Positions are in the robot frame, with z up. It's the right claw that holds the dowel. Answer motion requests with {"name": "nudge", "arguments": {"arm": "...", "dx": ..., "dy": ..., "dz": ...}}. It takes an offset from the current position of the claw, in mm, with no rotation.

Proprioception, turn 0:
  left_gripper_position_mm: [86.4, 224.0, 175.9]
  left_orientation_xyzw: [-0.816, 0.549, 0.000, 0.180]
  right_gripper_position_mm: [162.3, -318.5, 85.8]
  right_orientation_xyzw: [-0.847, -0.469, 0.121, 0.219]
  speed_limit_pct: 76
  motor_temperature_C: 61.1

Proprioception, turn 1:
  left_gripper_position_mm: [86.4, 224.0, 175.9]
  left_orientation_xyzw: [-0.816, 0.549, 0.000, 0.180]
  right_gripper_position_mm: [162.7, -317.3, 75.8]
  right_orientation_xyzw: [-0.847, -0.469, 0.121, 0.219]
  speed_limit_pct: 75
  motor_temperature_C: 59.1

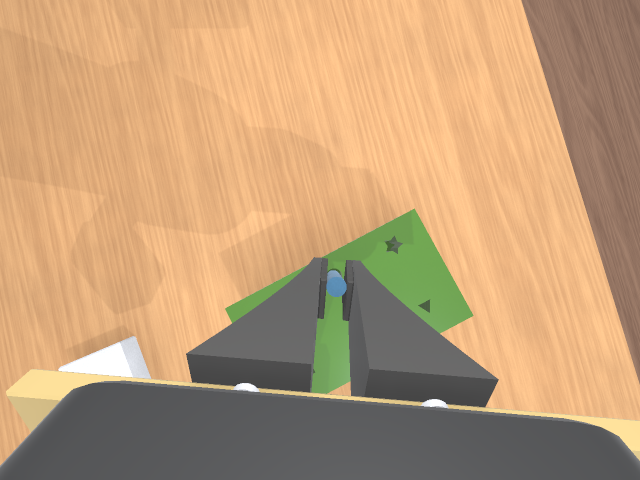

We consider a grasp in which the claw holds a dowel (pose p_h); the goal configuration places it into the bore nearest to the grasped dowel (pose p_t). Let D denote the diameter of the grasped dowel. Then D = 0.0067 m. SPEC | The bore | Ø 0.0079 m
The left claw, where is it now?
[86.4, 224.0, 175.9]
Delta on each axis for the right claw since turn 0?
[0.4, 1.2, -10.0]
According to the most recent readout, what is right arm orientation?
[-0.847, -0.469, 0.121, 0.219]
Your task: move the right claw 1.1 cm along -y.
{"name": "nudge", "arguments": {"arm": "right", "dx": 0.0, "dy": -11.0, "dz": 0.0}}
